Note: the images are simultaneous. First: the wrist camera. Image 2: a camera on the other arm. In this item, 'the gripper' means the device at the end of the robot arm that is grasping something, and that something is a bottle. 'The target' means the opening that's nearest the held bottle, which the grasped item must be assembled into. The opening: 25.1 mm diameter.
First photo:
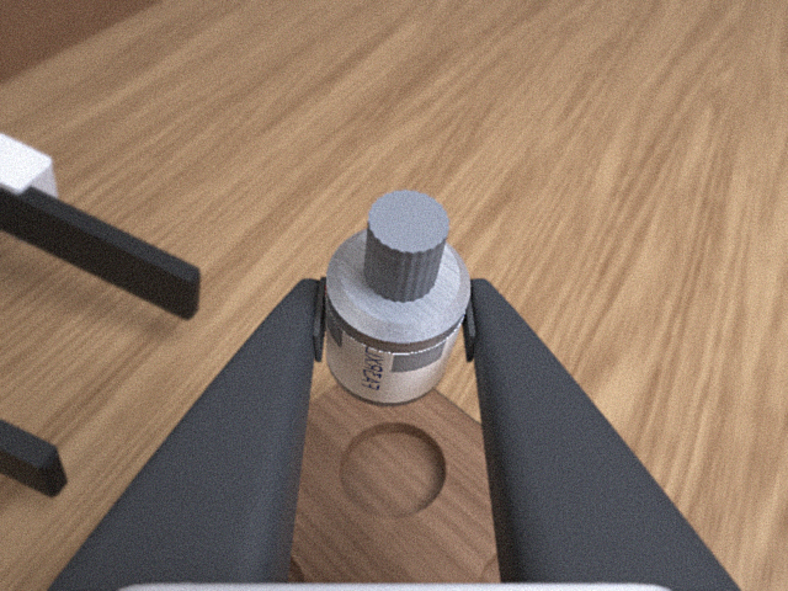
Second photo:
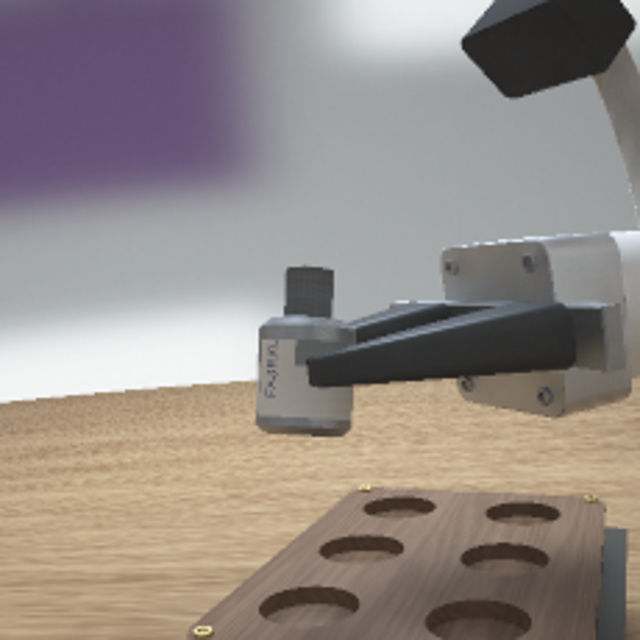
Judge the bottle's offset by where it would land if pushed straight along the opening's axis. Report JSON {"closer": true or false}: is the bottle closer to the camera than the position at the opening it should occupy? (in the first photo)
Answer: {"closer": true}

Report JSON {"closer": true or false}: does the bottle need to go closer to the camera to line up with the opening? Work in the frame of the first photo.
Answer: {"closer": false}

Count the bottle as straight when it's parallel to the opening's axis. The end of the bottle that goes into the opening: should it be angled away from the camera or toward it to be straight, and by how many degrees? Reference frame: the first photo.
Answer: Toward the camera, 11°

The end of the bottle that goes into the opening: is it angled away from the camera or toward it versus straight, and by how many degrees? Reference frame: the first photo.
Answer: Away from the camera, 11°

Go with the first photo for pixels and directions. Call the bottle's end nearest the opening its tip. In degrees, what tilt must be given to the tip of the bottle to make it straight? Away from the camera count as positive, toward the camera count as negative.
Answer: -11°

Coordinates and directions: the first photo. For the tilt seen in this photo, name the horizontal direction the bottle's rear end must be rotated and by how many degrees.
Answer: Left, 6°

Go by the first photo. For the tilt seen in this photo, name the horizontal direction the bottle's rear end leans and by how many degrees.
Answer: Right, 6°

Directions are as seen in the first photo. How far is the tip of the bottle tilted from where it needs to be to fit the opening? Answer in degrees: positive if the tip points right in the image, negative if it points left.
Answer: -6°
